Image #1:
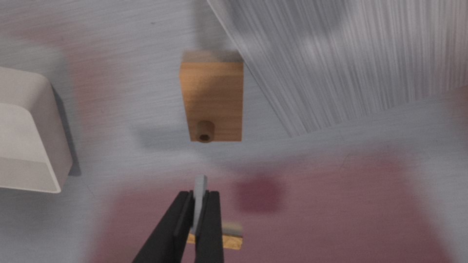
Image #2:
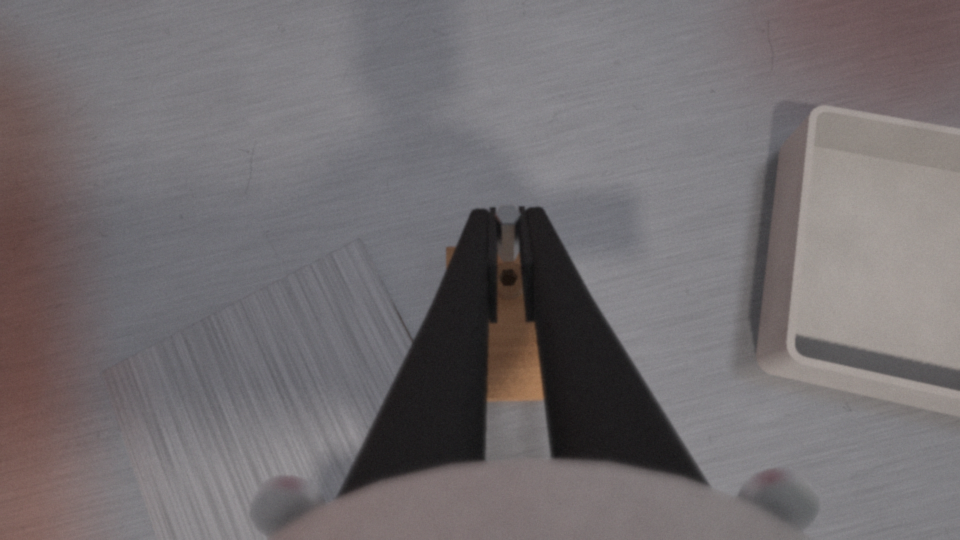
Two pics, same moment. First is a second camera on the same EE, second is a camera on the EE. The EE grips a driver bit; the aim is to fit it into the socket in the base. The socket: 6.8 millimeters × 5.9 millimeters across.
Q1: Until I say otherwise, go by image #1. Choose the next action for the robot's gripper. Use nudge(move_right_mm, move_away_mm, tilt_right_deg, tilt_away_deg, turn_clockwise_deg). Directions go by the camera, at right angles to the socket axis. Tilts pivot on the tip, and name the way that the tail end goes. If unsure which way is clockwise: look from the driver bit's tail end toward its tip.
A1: nudge(0.0, 0.0, 0, 0, 0)
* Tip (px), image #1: x=201, y=176
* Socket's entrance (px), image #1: x=204, y=137
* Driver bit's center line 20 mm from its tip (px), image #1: x=198, y=211
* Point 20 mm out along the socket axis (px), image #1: x=202, y=166
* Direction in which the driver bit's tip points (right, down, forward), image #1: [0.00, -0.77, 0.64]
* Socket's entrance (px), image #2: x=508, y=277
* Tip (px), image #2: x=508, y=253
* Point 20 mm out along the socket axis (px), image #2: x=508, y=259
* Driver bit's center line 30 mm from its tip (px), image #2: x=507, y=215
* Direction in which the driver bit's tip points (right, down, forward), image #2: [0.05, 0.29, 0.96]
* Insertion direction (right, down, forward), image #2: [0.05, 0.29, 0.96]
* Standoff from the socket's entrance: 26.6 mm
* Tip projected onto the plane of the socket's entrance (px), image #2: x=508, y=277
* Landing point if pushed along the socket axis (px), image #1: x=204, y=137
